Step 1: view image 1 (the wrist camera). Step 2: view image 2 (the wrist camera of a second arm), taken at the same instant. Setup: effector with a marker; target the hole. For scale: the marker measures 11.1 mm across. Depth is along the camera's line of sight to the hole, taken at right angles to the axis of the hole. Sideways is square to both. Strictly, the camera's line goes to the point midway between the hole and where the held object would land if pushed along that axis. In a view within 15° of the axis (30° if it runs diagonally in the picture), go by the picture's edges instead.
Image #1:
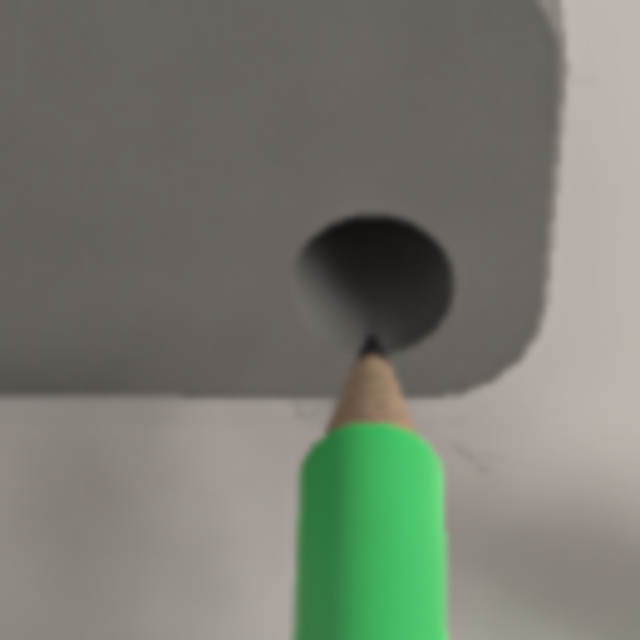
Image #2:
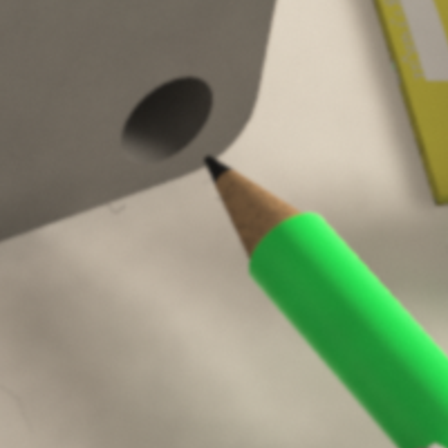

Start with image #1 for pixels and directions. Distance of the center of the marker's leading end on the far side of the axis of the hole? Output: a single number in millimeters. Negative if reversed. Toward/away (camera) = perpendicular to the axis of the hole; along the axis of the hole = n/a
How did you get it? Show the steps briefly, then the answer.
Image #1: leading end at (371, 340), hole at (372, 286)
Image #2: leading end at (207, 158), hole at (167, 121)
Let g be the gap along the axis, d the offset away from image #1's camera, and s the offset to the right in image #1
s ≈ -0.1 mm
In image #1 it looks 4.2 mm out along the axis: 0.56 g + 0.83 d = 4.2
In image #2 it looks 6.8 mm out along the axis: 0.81 g + 0.48 d + 0.34 s = 6.8
Solving: g = 9.1 mm, d = -1.1 mm
=> -1.1

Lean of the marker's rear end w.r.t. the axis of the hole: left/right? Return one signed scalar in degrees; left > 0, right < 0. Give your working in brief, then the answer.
Leading end at (371, 340)
30 mm back along its center line: (369, 591)
If it were straight, that would be at (369, 589)
The difference has a component of 0.1 px left
At about 13.68 px/mm, that's 0.1 / 13.68 = 0.0 mm
Its rear end leans asin(0.0 / 30) = 0° that way
=> 0

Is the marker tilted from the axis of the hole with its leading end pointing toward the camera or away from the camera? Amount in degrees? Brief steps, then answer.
Leading end at (371, 340)
30 mm back along its center line: (369, 591)
If it were straight, that would be at (369, 589)
The difference has a component of 2.2 px away from the camera
At about 10.29 px/mm, that's 2.2 / 10.29 = 0.2 mm
Its rear end leans asin(0.2 / 30) = 0° that way
=> 0°
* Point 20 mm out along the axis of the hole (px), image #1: (371, 435)
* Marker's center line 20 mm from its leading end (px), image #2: (298, 261)
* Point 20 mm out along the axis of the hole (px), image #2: (254, 219)
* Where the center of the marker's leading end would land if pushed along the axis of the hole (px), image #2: (167, 114)
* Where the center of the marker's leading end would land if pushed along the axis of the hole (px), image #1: (372, 274)
